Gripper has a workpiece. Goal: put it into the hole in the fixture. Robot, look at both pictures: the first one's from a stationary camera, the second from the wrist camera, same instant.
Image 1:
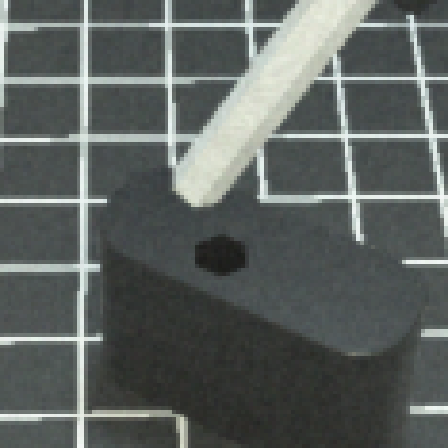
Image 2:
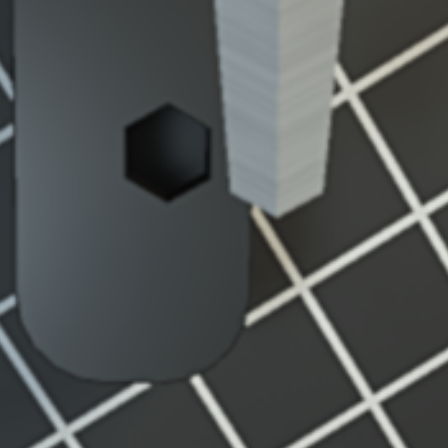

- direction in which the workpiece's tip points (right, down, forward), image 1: [-0.43, 0.52, 0.74]
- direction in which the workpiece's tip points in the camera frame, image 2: [0.00, 0.26, 0.97]
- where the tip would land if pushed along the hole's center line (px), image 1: (193, 287)
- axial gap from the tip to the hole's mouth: 29 mm
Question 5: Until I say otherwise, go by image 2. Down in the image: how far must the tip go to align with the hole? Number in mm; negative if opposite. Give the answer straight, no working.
-1
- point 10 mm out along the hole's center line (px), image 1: (223, 221)
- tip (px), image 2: (276, 167)
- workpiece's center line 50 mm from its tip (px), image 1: (319, 24)
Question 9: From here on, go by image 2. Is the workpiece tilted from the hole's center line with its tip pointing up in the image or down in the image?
down
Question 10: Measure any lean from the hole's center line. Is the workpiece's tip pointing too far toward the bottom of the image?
Yes
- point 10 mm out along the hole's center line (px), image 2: (168, 156)
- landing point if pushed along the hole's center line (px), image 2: (255, 157)
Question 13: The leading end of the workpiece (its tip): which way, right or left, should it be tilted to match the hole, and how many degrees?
Left, 4°
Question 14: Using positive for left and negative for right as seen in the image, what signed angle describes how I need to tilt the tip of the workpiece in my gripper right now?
4°
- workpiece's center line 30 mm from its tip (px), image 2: (278, 17)
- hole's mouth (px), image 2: (167, 153)
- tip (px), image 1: (196, 185)
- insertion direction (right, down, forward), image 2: [-0.08, -0.17, 0.98]
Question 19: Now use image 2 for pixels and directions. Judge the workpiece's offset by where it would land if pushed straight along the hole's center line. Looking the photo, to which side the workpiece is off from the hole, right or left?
Right
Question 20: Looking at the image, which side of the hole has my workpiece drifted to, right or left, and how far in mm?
Right, 11 mm
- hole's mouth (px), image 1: (221, 255)
